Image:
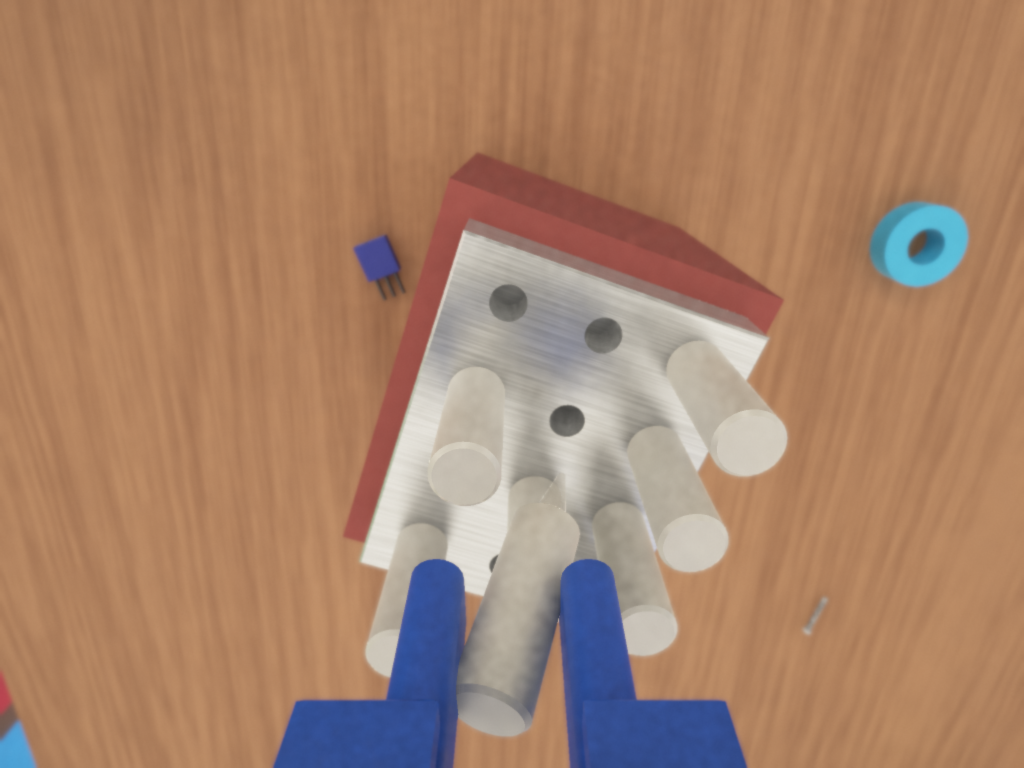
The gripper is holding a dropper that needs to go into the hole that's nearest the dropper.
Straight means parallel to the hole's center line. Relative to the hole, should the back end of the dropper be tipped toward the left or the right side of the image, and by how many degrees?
Toward the right side, 18 degrees
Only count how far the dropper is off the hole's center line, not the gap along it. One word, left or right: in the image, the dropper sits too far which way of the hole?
left
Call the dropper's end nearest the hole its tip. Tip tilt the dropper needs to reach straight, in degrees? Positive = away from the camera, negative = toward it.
+11°
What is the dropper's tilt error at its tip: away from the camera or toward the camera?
The tip is off by 11° toward the camera.
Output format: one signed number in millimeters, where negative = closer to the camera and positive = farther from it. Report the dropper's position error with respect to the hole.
2.9
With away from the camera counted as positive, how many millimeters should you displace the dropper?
-2.9 mm
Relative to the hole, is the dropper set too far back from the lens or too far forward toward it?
Too far back from the lens, 2.9 mm.
